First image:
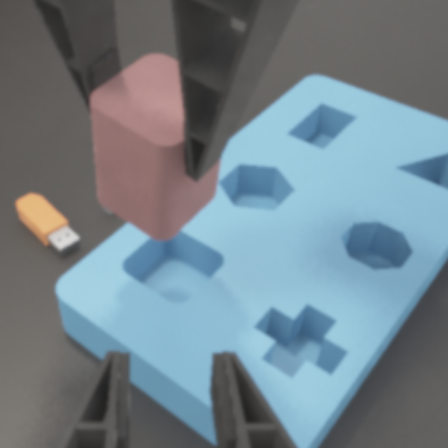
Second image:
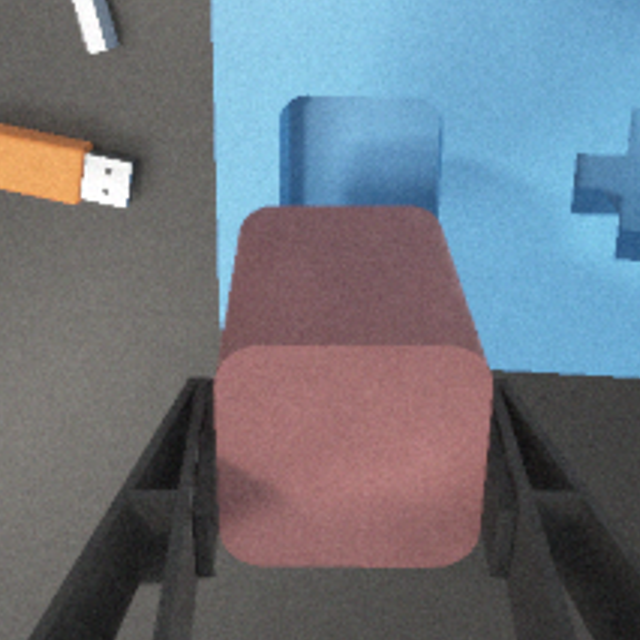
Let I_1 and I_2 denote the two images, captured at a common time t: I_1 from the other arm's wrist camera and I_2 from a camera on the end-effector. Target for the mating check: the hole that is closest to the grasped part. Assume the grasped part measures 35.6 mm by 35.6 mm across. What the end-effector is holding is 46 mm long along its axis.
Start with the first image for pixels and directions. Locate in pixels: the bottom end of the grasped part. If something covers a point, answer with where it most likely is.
(157, 193)
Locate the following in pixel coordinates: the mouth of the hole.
(173, 262)
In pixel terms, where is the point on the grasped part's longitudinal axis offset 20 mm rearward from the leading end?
(158, 155)
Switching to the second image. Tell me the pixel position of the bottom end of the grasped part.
(339, 297)
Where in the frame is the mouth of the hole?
(359, 176)
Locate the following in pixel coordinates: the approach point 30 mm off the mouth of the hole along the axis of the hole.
(351, 221)
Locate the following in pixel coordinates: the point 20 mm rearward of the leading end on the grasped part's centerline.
(343, 357)
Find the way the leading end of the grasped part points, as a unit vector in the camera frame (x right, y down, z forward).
[0.00, -0.38, 0.93]
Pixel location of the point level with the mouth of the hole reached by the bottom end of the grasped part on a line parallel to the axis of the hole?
(353, 213)
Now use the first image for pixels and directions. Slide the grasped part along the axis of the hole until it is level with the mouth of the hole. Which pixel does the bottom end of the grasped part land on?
(158, 273)
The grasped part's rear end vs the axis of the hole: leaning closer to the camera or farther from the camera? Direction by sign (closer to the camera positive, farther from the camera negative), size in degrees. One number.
7
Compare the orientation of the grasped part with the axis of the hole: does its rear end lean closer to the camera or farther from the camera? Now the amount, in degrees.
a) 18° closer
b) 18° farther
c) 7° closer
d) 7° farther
c
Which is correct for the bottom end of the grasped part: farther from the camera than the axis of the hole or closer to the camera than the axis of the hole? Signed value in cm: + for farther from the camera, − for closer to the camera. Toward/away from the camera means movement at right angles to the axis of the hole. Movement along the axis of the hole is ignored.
-0.6
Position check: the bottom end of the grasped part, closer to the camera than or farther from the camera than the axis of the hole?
closer
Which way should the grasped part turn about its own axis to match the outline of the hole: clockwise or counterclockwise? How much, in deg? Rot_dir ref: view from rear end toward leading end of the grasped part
0°
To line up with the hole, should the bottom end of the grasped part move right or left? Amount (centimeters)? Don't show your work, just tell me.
0.6 cm right
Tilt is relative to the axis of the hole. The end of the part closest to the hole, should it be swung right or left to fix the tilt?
It should be swung right.
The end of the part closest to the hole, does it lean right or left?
It leans left.
